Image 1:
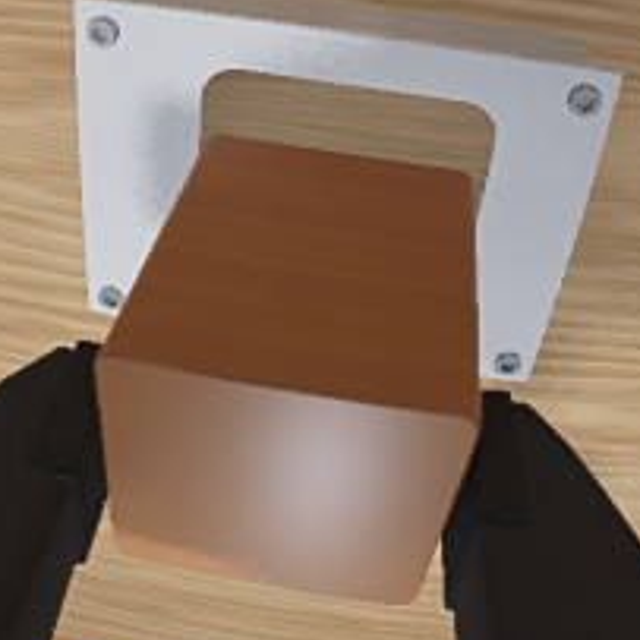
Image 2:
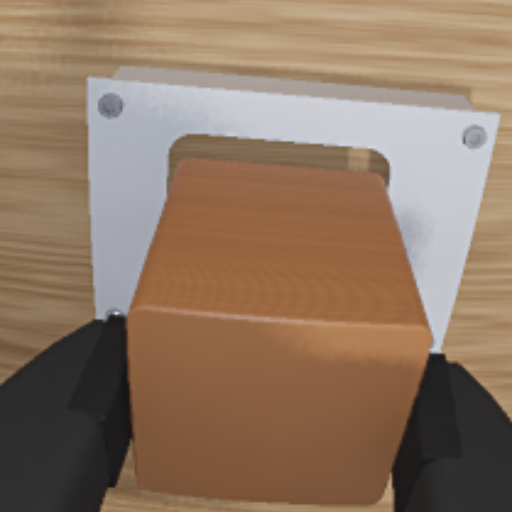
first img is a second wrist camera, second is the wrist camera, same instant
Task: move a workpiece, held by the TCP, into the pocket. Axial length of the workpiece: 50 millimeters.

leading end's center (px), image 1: [325, 260]
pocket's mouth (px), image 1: [335, 211]
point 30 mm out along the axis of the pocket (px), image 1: [310, 325]
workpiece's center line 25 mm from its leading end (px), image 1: [303, 364]
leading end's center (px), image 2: [273, 253]
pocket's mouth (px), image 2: [272, 238]
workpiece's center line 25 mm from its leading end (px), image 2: [271, 325]
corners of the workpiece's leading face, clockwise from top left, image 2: [177, 155], [386, 172], [355, 334], [173, 320]
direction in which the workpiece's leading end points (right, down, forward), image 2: [0.02, -0.34, 0.94]
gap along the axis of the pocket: 10.5 mm
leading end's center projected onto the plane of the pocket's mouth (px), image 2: [273, 228]
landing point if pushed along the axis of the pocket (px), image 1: [333, 224]

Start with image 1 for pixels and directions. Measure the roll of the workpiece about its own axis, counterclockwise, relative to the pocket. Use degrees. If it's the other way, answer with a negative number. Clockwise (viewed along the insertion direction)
0

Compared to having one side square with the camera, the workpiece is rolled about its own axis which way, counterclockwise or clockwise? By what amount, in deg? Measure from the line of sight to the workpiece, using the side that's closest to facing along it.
counterclockwise, 3 deg

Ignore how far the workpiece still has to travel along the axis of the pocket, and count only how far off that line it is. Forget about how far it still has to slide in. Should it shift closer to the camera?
Yes

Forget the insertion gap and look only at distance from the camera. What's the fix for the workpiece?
Move it toward the camera.

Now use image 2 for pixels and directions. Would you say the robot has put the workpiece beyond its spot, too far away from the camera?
No

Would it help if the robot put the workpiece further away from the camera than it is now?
Yes
